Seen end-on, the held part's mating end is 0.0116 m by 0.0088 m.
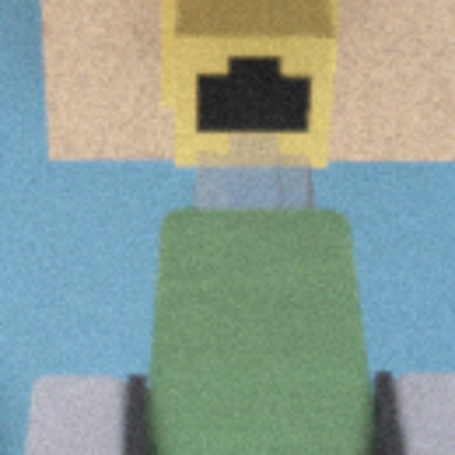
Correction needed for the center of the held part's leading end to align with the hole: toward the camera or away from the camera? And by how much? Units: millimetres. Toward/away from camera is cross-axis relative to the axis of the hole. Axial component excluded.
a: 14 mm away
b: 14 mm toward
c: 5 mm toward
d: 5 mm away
c
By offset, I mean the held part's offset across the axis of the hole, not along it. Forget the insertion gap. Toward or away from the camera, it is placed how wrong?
Too far away from the camera
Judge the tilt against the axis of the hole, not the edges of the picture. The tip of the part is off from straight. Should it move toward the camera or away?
toward
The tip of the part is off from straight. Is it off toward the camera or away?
away
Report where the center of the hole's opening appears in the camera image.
[253, 103]
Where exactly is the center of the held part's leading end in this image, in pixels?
[252, 179]
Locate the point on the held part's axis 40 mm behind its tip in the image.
[258, 440]
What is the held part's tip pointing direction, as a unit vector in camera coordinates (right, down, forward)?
[0.03, -0.44, 0.90]
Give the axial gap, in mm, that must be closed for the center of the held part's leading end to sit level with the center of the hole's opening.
7 mm
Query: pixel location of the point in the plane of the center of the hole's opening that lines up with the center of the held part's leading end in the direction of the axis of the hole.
[250, 142]
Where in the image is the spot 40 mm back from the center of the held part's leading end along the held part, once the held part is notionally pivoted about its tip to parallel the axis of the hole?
[266, 451]
